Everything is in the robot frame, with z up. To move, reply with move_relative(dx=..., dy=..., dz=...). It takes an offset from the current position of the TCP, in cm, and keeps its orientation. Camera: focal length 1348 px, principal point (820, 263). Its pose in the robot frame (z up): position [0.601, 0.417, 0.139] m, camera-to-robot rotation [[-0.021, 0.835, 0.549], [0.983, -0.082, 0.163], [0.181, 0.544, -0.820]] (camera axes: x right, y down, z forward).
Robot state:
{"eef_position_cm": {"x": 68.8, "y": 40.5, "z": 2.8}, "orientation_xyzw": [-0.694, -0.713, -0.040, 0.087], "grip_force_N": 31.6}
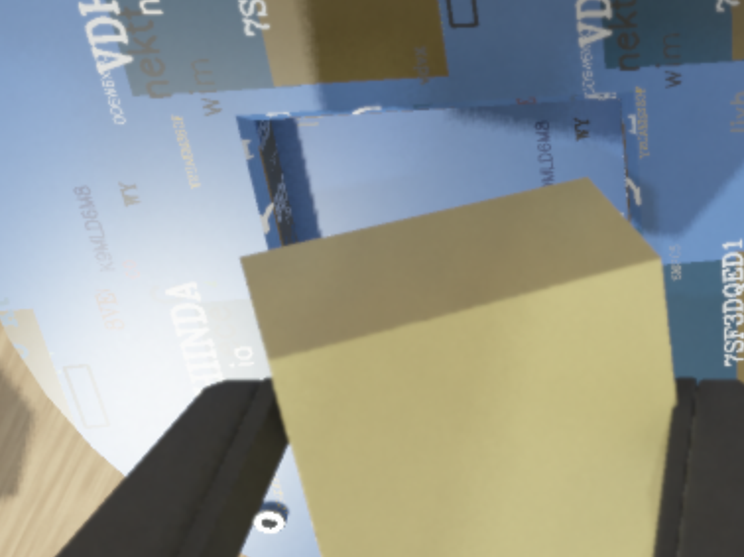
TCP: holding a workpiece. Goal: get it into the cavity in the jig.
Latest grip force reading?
31.6 N

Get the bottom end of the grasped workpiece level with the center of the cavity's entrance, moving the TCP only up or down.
move_relative(dx=0.0, dy=0.0, dz=-2.3)
